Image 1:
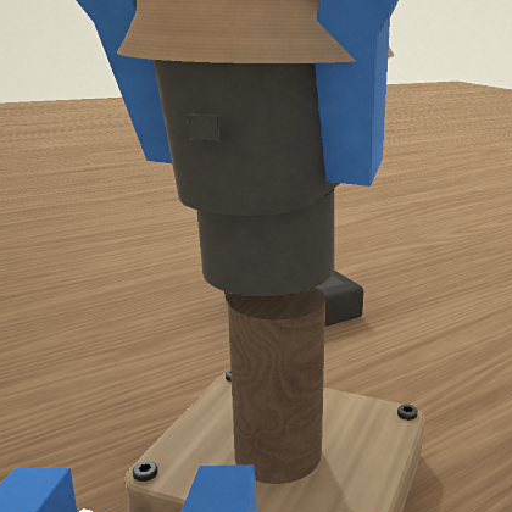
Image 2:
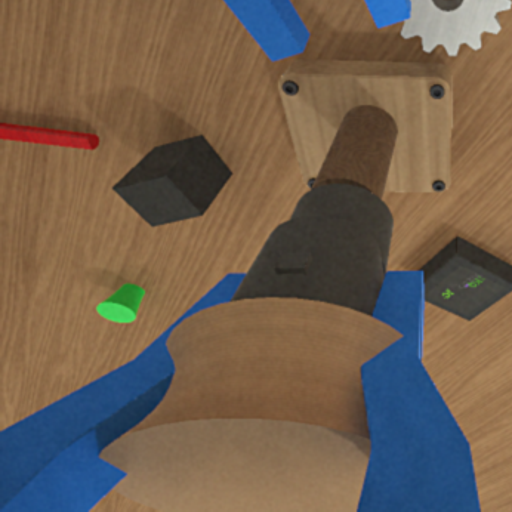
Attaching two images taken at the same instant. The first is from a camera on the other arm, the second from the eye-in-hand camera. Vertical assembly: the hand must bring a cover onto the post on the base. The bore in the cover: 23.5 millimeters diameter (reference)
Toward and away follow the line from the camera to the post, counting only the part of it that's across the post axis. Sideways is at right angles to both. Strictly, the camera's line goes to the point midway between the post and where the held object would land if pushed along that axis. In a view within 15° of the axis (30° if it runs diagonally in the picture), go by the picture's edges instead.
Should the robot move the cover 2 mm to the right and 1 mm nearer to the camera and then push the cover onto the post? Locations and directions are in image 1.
Yes. It's already straight, so go ahead.
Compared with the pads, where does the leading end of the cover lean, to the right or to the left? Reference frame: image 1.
right
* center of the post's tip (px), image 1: (277, 297)
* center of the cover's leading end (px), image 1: (269, 269)
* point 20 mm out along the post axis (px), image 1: (276, 217)
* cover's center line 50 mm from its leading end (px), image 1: (259, 40)
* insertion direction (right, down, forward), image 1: [-0.05, 0.91, 0.42]
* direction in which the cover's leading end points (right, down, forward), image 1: [-0.02, 0.91, 0.41]
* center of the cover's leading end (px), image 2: (345, 220)
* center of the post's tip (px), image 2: (344, 205)
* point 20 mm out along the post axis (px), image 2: (328, 252)
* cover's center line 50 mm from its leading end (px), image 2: (298, 381)
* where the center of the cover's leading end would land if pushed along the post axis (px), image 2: (349, 205)
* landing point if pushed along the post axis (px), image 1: (269, 296)
